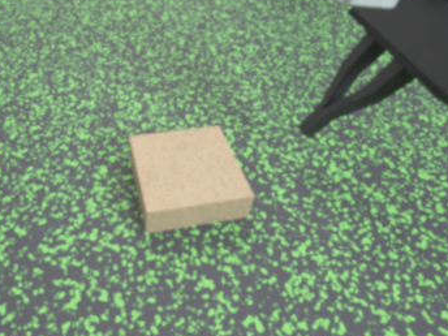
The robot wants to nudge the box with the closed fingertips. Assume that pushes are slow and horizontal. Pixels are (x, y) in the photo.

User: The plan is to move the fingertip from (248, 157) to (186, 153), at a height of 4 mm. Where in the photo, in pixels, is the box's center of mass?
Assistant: (185, 174)

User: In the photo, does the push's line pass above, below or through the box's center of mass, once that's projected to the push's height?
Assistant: Above it

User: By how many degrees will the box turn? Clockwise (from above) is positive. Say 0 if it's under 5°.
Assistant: -28
